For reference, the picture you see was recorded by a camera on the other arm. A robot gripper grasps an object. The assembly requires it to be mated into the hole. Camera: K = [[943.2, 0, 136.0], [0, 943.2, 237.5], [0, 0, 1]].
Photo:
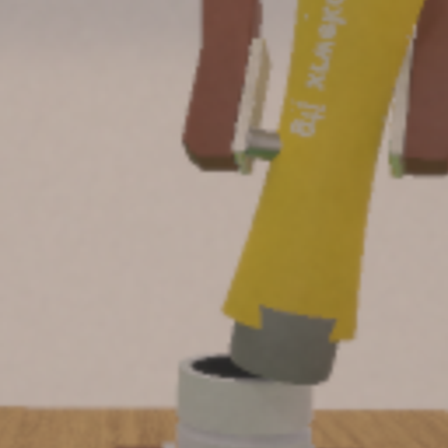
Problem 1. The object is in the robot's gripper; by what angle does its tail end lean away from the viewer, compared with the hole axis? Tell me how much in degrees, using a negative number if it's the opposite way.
-5
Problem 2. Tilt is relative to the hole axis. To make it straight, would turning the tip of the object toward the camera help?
Yes
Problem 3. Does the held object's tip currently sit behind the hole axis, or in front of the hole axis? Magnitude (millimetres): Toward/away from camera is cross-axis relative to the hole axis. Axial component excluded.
Hard to tell from this view: probably between 13.0 mm in front and 3.0 mm in front. A closer look or another angle would help.
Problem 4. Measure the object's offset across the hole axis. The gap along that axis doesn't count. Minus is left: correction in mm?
-4.6 mm
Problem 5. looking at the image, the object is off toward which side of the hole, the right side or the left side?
the right side
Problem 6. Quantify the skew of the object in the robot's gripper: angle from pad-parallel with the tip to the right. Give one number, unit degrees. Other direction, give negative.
-11
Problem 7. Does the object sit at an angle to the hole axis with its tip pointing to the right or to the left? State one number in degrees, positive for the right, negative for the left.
-10
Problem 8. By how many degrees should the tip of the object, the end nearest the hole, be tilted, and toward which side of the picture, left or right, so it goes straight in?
10° to the right
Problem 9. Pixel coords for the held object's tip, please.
[278, 366]
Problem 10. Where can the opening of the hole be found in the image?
[245, 366]
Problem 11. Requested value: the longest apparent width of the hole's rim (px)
111 px
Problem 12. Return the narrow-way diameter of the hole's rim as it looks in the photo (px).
24 px
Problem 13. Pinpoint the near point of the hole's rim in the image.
[244, 379]
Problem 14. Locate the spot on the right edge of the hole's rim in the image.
[301, 369]
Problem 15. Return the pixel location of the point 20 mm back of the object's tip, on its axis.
[309, 224]
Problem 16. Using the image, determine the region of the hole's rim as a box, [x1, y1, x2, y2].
[190, 355, 301, 379]
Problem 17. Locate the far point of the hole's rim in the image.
[246, 355]
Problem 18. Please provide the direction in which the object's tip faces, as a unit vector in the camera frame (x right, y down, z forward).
[-0.18, 0.97, 0.19]
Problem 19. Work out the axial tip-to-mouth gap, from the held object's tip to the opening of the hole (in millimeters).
1.5 mm
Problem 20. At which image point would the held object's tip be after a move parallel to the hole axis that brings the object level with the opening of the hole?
[278, 376]
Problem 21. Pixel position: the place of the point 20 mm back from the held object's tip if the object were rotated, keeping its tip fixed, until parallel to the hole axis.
[282, 220]
